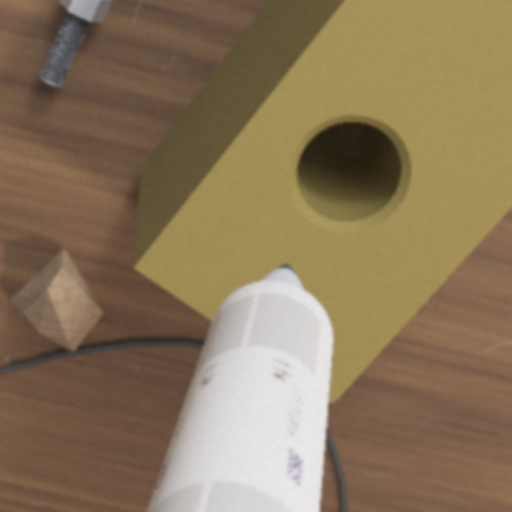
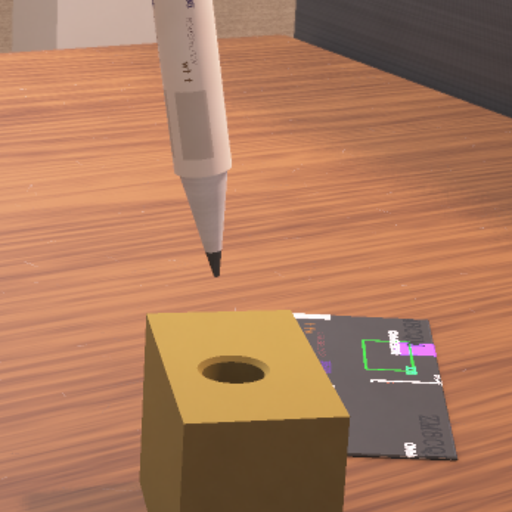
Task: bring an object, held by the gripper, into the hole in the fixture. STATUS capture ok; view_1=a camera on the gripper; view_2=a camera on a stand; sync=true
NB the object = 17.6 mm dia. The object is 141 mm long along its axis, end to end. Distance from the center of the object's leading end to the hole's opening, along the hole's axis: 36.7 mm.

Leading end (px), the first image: (285, 268)
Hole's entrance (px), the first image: (349, 175)
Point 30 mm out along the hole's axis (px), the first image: (370, 230)
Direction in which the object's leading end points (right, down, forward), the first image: [0.14, -0.37, 0.92]
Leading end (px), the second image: (216, 276)
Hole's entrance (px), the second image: (233, 369)
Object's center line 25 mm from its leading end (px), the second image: (207, 200)
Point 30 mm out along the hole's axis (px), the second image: (238, 282)
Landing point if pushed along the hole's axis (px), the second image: (210, 385)
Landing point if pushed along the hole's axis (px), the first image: (271, 195)
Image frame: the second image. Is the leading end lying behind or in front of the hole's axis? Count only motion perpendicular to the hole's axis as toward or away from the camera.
In front
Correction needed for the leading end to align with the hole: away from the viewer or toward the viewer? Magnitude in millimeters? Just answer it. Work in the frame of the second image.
13.7 mm away
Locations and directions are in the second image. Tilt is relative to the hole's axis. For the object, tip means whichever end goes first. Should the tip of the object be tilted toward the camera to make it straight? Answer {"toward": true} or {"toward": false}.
{"toward": true}
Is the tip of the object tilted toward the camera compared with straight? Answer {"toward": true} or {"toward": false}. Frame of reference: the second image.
{"toward": false}
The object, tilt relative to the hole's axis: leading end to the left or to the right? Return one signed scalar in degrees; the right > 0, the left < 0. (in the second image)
+9
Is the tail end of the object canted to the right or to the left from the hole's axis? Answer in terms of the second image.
Left
